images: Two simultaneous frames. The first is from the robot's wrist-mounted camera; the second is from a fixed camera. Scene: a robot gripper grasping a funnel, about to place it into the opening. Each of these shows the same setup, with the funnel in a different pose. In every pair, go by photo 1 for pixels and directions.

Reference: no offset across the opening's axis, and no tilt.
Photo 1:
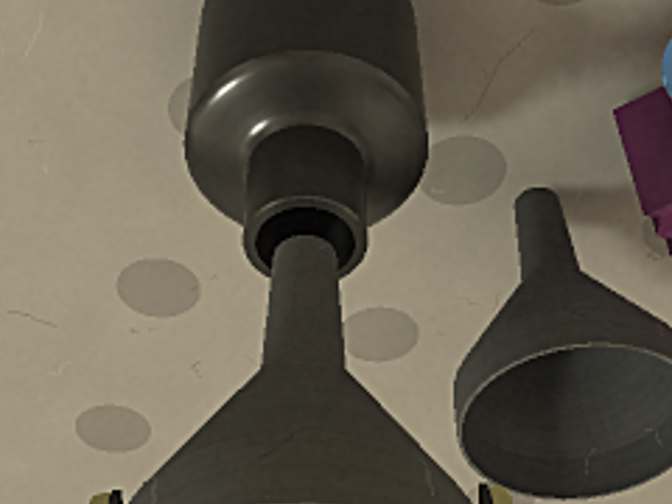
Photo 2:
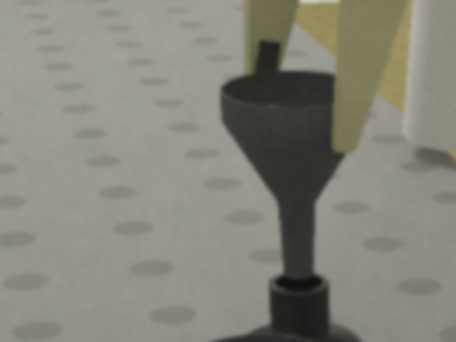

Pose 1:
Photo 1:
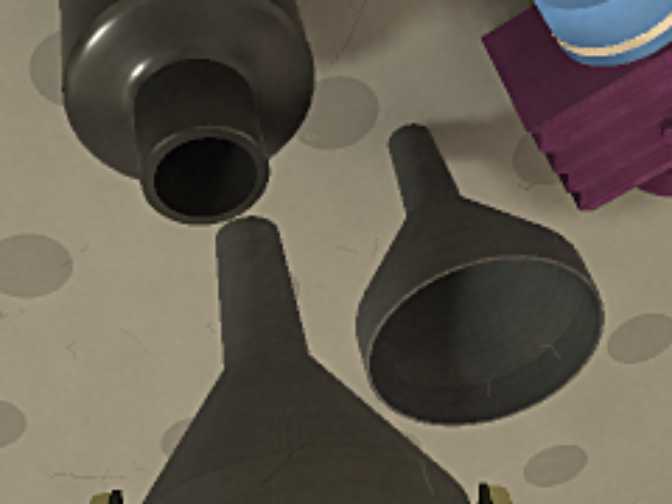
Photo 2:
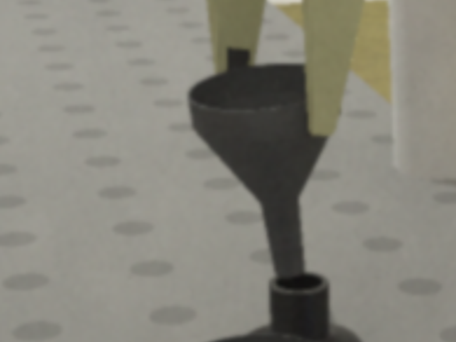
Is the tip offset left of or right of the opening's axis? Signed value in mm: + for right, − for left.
4.9
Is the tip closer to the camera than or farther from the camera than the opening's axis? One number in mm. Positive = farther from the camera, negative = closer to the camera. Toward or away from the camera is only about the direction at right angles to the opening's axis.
7.5
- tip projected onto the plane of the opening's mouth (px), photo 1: (241, 207)

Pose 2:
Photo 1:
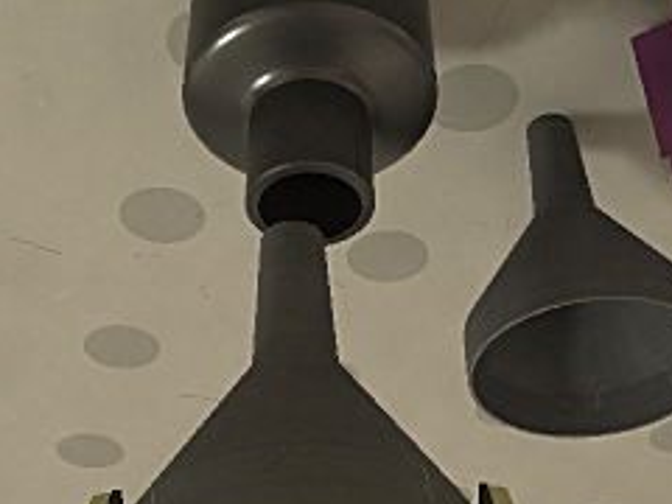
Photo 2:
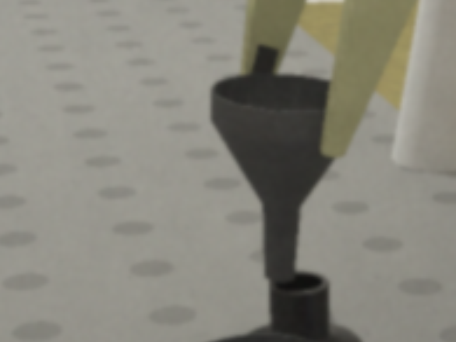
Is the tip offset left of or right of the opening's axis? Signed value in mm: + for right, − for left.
-2.8
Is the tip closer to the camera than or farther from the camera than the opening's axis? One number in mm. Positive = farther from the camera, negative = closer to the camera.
6.0
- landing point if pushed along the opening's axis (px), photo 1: (292, 231)

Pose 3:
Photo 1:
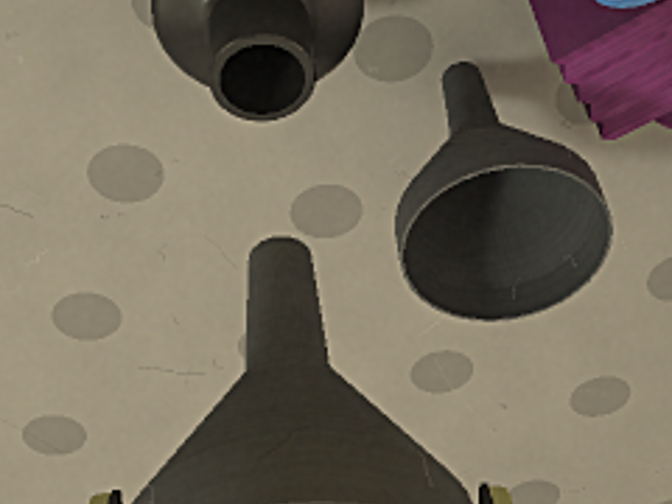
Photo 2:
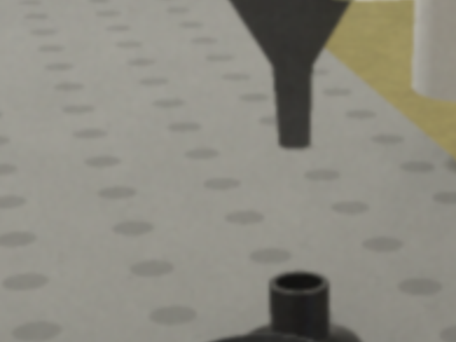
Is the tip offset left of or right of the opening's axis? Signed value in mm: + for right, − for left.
1.2
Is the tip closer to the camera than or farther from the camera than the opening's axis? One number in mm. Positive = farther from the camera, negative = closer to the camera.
1.0
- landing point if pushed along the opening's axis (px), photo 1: (269, 83)

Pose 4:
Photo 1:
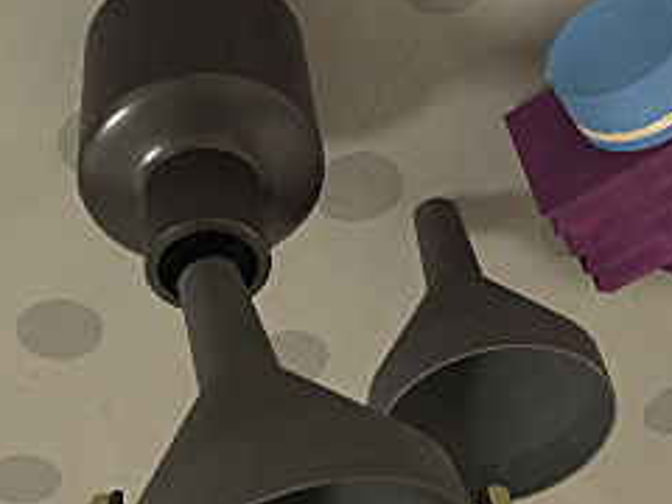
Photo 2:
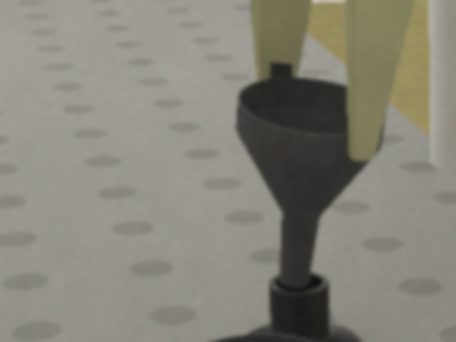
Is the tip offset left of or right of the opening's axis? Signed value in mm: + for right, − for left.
0.0
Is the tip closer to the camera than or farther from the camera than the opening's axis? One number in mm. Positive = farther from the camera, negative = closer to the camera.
2.0
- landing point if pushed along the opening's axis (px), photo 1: (209, 277)

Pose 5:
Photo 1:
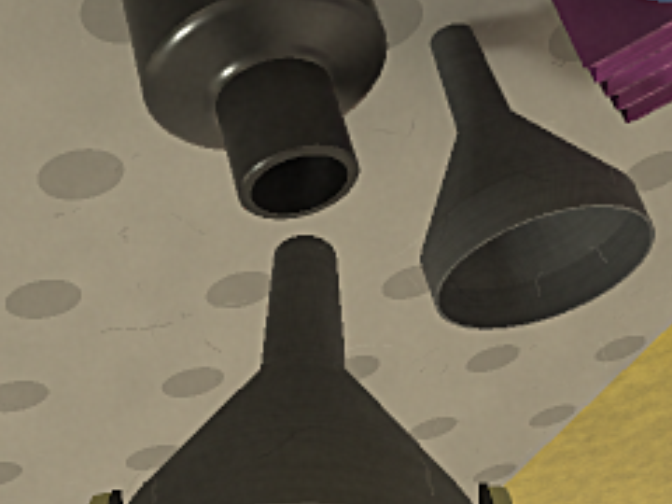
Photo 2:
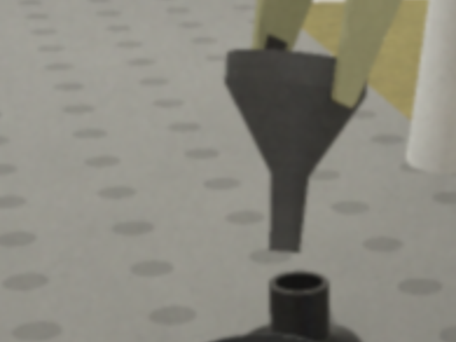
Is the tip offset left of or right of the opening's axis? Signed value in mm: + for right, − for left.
-2.5
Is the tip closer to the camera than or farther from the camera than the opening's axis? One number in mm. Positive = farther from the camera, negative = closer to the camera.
4.0
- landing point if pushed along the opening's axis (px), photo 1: (289, 201)
